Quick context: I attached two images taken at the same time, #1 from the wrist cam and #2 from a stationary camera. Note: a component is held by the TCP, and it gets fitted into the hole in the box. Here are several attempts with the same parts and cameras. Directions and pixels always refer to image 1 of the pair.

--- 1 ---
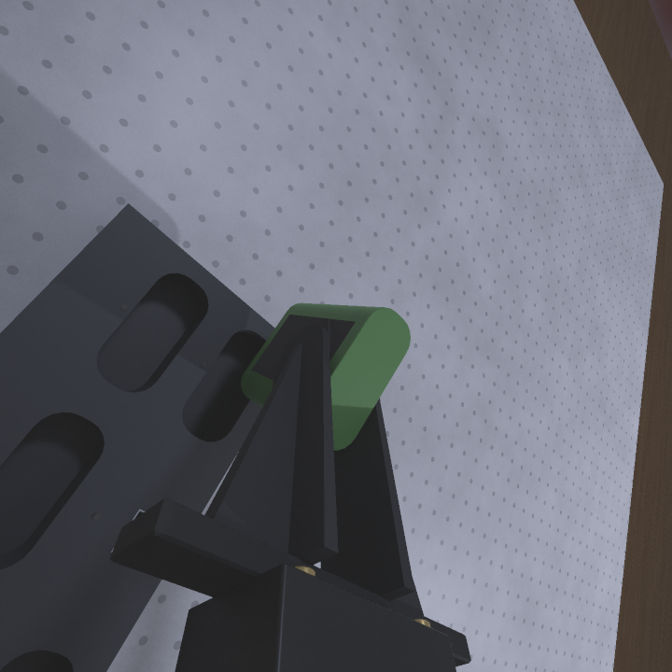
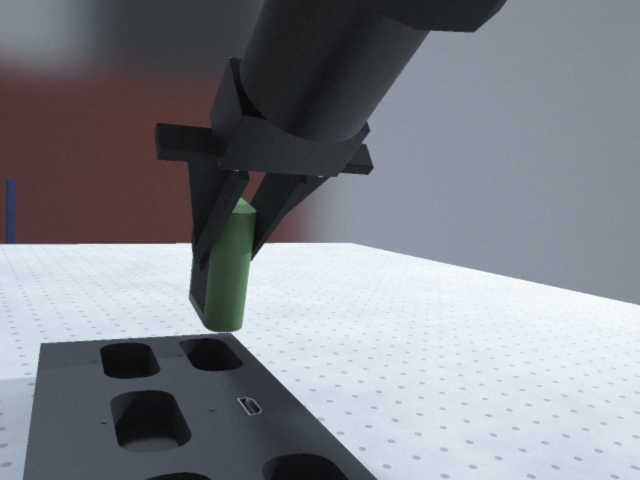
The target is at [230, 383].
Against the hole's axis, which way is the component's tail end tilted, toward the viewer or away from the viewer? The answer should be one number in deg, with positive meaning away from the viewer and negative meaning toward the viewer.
-7
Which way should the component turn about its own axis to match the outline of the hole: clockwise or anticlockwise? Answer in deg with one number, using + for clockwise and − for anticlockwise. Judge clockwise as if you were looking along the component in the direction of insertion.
2
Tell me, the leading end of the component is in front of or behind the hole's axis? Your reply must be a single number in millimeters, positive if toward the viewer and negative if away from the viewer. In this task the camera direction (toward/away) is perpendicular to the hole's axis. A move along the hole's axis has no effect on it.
-17
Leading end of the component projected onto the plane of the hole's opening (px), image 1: [266, 354]

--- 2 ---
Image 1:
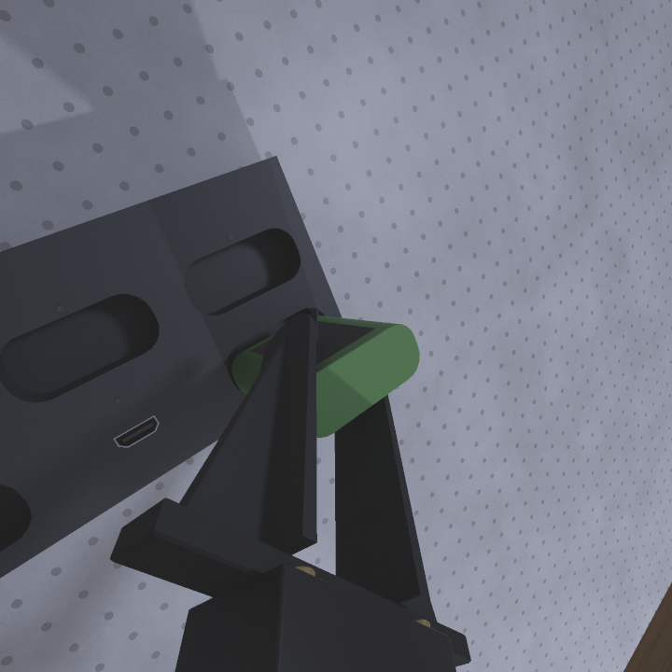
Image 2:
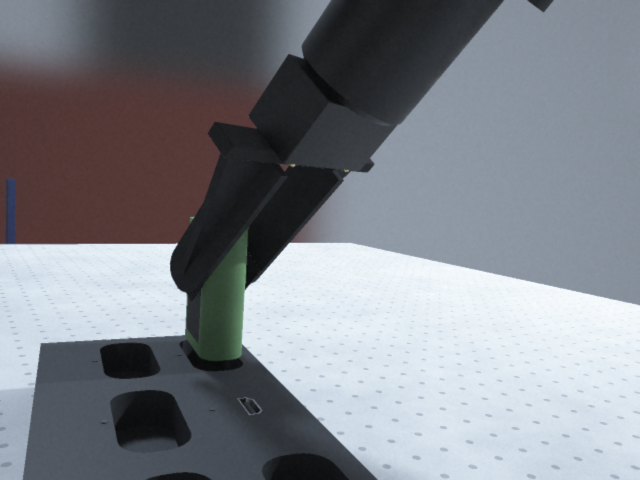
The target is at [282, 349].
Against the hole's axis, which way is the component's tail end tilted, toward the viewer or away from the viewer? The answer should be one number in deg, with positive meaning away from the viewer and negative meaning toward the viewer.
0
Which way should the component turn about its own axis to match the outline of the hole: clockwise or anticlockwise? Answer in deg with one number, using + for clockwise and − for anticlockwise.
0
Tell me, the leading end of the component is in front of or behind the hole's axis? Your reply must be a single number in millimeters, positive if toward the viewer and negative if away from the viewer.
1
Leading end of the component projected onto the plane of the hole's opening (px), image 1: [279, 352]

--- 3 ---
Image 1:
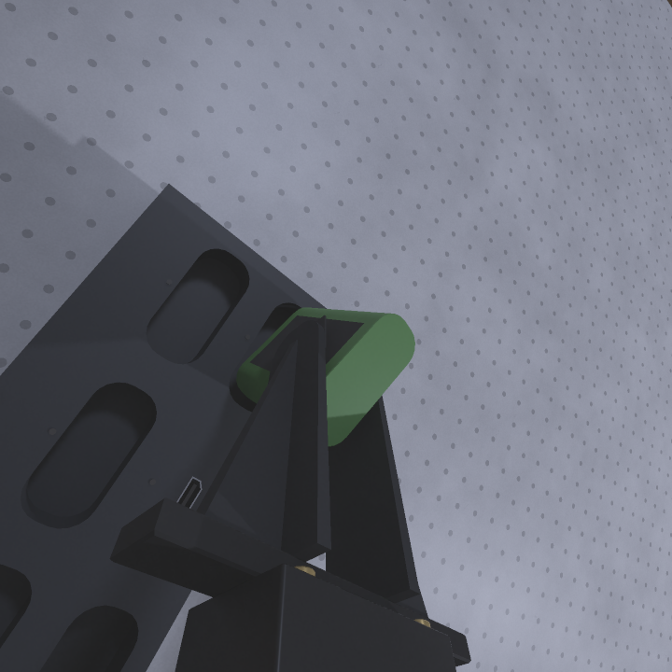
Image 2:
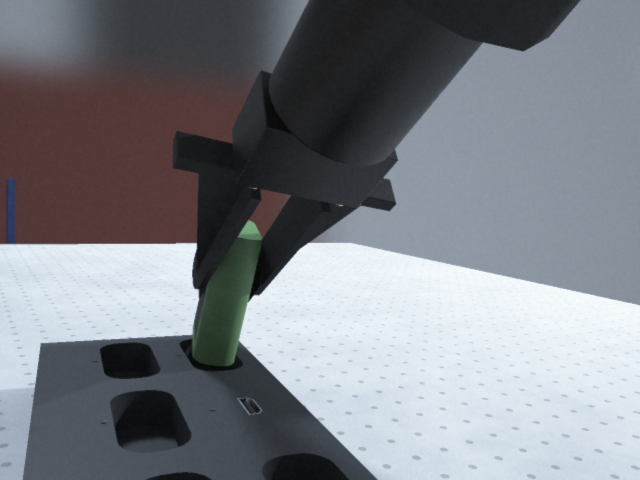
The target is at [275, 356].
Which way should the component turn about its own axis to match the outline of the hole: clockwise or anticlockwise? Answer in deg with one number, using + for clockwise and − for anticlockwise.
-11
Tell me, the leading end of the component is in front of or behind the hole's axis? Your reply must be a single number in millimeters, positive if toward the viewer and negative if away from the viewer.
-2
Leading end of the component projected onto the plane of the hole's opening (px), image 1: [280, 354]
